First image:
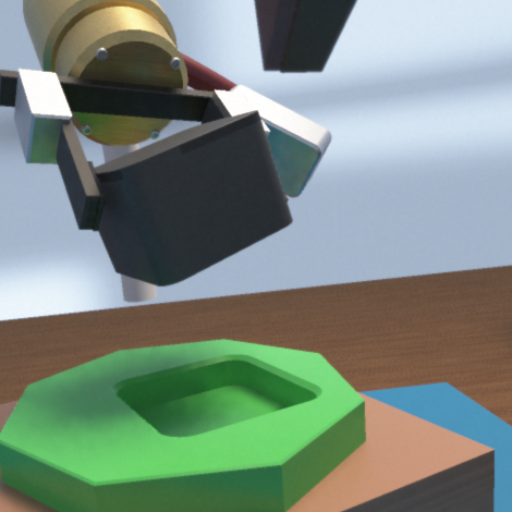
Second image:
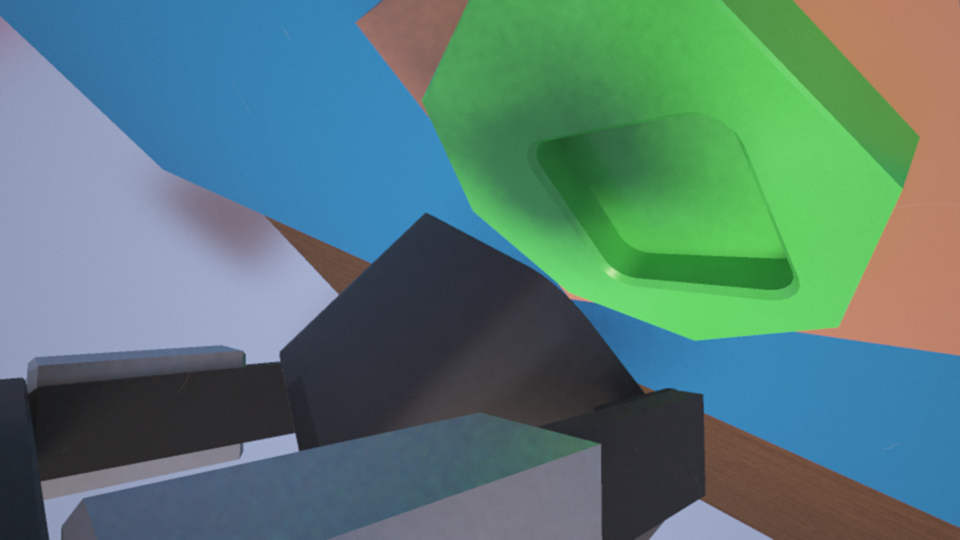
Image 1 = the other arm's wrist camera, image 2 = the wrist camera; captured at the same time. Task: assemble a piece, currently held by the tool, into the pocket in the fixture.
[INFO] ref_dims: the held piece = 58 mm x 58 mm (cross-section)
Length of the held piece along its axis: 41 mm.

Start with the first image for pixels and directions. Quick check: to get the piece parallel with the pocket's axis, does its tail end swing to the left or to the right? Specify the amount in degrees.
right, 15°
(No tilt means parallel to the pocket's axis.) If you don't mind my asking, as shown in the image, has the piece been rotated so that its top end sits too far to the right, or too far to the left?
Its top end sits 15° too far to the left.
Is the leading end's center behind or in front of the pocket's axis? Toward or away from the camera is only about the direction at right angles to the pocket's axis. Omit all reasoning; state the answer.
behind
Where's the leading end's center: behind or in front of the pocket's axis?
behind
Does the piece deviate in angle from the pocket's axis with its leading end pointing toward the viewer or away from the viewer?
away
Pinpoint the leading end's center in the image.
[199, 247]
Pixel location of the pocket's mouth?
[211, 388]
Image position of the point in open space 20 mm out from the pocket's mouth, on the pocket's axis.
[206, 337]
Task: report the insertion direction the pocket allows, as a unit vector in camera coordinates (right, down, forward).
[0.10, 0.97, 0.20]
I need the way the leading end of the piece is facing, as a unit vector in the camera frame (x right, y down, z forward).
[0.35, 0.89, 0.30]
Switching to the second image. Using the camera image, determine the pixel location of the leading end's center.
[551, 332]
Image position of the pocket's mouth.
[652, 219]
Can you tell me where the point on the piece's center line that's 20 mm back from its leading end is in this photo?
[482, 405]
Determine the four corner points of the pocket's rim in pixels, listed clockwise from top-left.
[522, 149], [720, 113], [799, 299], [613, 280]
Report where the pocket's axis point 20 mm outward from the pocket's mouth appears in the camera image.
[620, 274]
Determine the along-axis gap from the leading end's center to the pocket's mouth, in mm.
50.6 mm
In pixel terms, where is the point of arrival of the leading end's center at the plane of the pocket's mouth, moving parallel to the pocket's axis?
[655, 165]
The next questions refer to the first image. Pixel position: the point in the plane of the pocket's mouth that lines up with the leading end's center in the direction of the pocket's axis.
[210, 370]
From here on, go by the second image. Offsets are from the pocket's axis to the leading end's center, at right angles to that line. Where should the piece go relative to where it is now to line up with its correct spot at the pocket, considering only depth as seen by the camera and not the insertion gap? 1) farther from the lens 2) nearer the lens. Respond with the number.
1
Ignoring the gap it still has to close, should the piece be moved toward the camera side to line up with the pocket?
No
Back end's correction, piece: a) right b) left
a
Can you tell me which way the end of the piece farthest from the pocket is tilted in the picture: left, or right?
Left
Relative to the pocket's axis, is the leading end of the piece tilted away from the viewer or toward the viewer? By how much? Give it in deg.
toward, 12°
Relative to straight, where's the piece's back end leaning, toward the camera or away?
It's leaning away from the camera.
